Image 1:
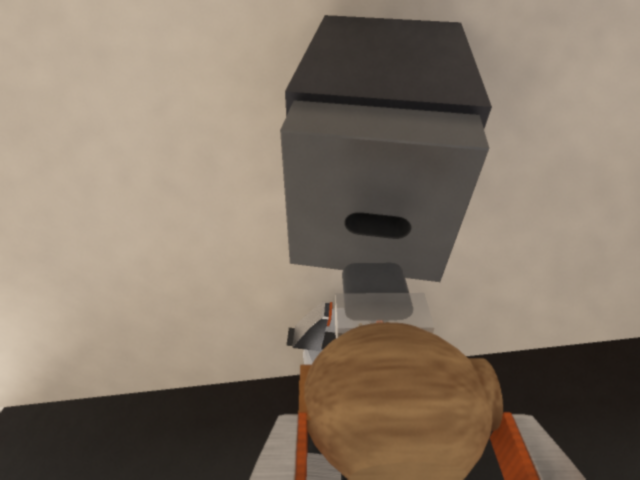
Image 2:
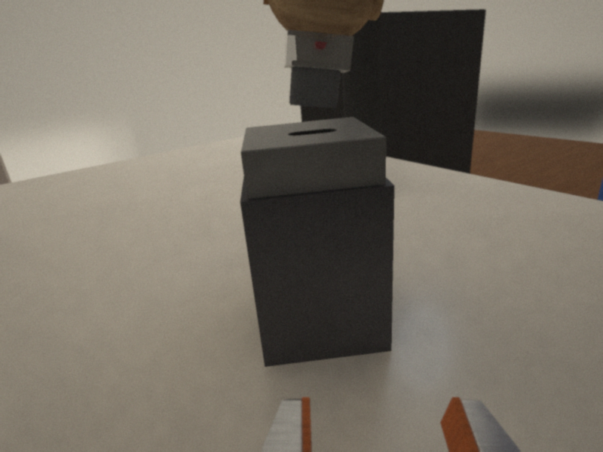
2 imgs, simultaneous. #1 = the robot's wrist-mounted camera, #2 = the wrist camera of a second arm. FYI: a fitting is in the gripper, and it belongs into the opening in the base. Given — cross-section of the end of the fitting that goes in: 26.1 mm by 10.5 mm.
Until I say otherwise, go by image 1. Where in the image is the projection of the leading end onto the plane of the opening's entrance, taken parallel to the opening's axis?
[374, 245]
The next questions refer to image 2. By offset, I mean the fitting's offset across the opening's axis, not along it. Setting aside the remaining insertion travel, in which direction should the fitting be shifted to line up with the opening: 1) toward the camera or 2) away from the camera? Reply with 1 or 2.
2
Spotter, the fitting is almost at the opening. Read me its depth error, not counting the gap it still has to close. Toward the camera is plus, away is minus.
+12.1 mm
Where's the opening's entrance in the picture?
[312, 132]
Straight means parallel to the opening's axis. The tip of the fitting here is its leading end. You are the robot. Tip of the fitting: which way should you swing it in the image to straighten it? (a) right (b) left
a
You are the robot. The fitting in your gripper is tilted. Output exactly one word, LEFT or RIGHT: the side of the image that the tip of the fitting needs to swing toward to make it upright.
RIGHT
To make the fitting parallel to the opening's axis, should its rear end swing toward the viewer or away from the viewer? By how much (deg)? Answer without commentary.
toward, 7°
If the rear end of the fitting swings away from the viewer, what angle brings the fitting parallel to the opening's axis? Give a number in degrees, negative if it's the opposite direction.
-7
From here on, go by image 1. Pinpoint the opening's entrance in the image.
[377, 225]
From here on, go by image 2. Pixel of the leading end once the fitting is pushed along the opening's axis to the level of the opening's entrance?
[314, 135]
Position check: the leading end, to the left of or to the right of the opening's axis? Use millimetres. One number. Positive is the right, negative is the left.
1.4
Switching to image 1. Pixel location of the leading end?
[372, 271]
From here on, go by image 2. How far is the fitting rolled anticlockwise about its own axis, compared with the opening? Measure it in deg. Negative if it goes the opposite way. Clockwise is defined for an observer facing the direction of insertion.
1
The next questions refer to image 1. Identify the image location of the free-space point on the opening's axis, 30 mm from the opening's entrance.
[373, 279]
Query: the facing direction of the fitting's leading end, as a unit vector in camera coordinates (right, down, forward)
[-0.01, -0.63, 0.78]
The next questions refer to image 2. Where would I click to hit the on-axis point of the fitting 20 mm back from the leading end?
[316, 67]
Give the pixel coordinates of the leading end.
[313, 106]
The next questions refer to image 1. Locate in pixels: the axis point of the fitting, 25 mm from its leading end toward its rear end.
[380, 317]
